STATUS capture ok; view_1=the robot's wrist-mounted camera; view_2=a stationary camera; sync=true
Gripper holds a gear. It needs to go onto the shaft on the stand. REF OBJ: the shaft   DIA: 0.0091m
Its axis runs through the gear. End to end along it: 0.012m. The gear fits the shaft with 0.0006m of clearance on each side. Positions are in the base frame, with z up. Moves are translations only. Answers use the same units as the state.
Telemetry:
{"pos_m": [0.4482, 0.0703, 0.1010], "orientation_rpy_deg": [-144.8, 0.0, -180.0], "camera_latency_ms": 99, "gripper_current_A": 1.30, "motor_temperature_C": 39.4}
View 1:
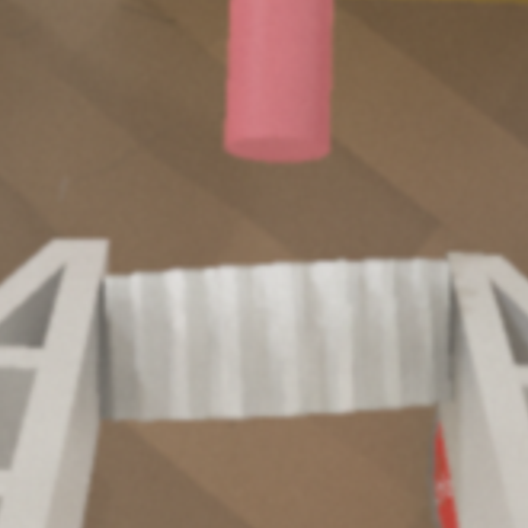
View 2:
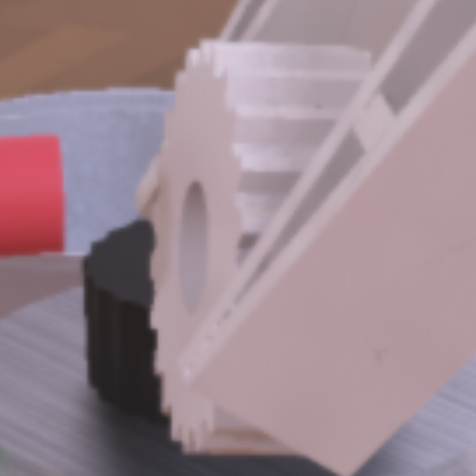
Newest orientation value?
[-144.8, 0.0, -180.0]

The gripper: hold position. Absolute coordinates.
[0.4482, 0.0703, 0.1010]
